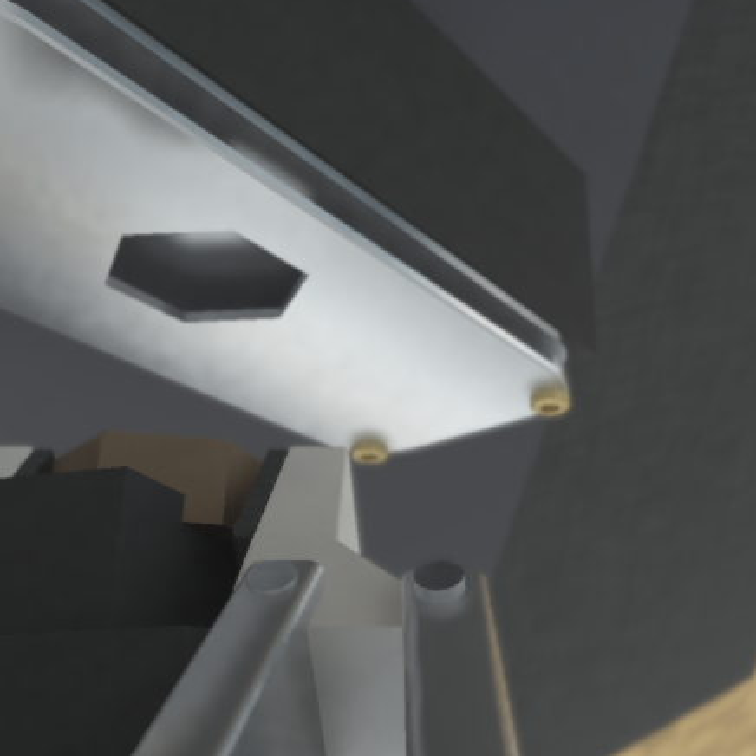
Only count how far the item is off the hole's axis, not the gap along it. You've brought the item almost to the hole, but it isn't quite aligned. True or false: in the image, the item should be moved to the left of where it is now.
False
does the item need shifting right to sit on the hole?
yes
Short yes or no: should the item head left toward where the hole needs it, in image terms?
No
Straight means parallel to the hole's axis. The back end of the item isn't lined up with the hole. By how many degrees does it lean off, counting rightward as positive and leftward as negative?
-2°
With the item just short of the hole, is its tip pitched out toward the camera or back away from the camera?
Out toward the camera
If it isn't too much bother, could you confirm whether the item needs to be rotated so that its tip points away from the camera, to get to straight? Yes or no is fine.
Yes
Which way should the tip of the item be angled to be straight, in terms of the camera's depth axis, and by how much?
Away from the camera, 2°
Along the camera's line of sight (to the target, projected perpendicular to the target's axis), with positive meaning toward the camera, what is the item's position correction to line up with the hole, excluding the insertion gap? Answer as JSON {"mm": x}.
{"mm": -4}
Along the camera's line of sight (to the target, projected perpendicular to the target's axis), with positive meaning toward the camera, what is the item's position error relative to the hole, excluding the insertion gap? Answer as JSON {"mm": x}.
{"mm": 4}
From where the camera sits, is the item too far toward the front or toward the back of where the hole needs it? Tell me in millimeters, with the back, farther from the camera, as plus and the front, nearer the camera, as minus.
-4 mm
